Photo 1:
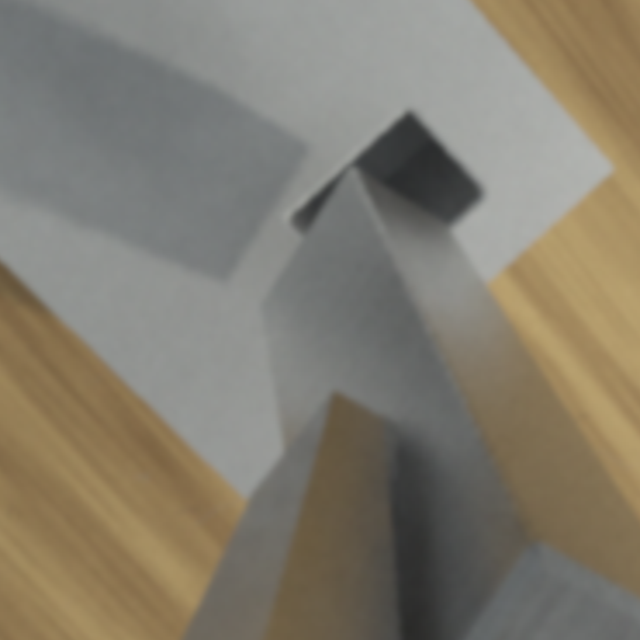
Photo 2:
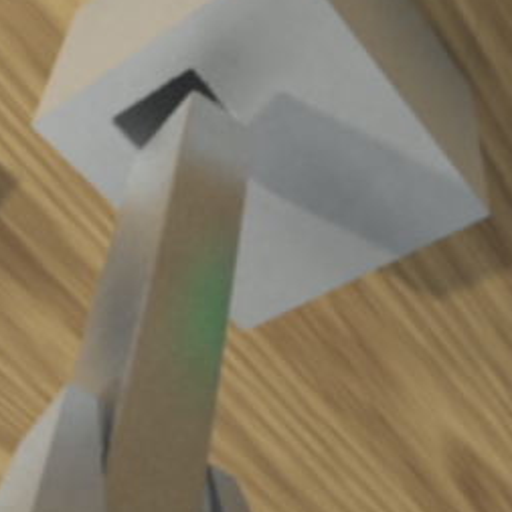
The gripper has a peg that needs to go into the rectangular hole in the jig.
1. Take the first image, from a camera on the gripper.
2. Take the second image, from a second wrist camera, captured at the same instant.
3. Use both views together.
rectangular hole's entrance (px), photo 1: (386,207)
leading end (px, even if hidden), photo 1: (353,266)
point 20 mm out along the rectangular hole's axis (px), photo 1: (408,250)
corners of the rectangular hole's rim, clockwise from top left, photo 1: (285,220), (409,108), (485,193), (364,303)
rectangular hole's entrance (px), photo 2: (174,121)
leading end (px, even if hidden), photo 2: (193,144)
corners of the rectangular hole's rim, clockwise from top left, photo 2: (111,121), (190,68), (237,121), (158,169)
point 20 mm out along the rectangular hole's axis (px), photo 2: (157,195)
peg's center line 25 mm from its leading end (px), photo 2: (171,246)
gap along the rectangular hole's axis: 11 mm
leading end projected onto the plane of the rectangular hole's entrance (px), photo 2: (201,105)
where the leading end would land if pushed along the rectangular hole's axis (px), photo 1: (345,241)
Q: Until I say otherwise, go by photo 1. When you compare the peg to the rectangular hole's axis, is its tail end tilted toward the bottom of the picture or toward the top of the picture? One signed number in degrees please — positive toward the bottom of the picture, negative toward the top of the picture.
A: +1
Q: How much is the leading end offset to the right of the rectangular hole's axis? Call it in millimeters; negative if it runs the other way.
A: -4
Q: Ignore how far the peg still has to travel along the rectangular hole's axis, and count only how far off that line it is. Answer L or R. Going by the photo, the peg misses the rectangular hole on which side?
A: L
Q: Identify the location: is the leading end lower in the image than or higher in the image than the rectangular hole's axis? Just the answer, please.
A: lower
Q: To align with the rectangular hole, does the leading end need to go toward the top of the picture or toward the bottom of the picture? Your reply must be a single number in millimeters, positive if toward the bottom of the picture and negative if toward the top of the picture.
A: -4
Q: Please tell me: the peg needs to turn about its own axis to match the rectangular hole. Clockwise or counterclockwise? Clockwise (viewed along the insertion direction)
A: clockwise
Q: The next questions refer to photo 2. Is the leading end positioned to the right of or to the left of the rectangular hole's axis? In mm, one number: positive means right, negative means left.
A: +4
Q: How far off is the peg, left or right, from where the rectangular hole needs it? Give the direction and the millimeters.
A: 4 mm right
